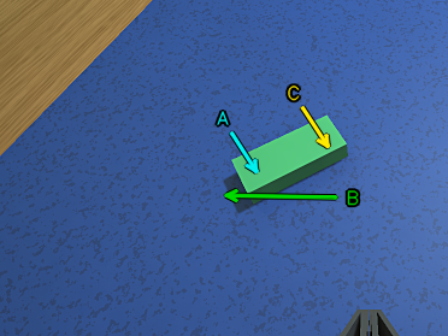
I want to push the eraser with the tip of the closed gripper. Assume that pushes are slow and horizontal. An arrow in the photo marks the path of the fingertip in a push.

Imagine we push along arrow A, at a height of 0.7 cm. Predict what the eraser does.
It slides, and turns counterclockwise by about 35° (seen from above).
